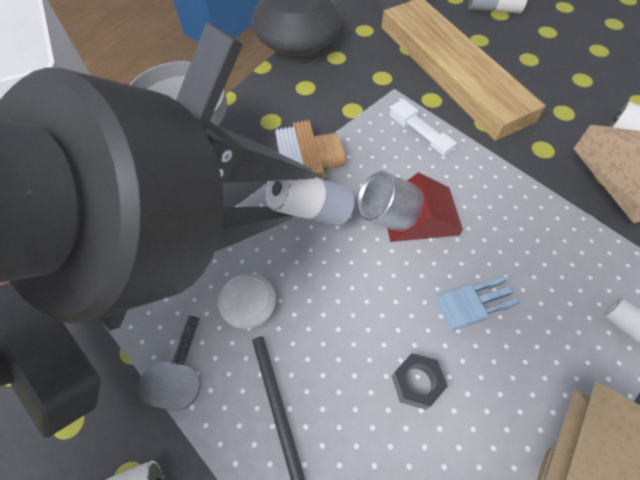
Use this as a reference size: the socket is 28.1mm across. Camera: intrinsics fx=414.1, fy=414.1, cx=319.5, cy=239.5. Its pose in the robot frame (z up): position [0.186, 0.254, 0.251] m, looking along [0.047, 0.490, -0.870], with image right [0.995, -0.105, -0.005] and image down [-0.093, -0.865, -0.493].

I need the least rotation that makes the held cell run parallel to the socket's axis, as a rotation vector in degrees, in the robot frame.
[-4, -1, -5]
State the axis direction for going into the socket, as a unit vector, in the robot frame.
[0.79, 0.00, -0.61]
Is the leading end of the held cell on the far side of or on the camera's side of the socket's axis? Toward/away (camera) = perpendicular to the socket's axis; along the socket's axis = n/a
far side
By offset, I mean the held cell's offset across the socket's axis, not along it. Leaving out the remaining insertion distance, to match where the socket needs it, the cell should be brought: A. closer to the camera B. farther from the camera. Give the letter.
A
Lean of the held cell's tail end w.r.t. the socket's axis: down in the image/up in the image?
down
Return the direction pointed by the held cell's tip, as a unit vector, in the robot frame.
[0.77, 0.10, -0.63]
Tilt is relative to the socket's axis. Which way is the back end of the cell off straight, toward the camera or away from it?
Toward the camera, by 5°.
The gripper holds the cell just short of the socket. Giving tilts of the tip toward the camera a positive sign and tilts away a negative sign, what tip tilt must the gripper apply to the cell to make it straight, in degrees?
+5°
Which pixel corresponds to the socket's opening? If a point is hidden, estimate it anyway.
(374, 195)
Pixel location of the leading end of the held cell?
(340, 206)
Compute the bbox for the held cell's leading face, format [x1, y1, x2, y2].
[327, 186, 354, 225]
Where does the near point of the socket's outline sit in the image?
(388, 200)
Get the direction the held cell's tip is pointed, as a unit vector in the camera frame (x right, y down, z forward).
[0.76, 0.15, 0.63]
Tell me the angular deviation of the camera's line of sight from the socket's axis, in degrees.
50
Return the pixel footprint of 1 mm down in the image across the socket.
1.6
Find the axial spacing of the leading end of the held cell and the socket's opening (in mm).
13.6
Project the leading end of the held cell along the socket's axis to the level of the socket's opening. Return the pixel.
(355, 211)
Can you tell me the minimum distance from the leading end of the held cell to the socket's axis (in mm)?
18.7
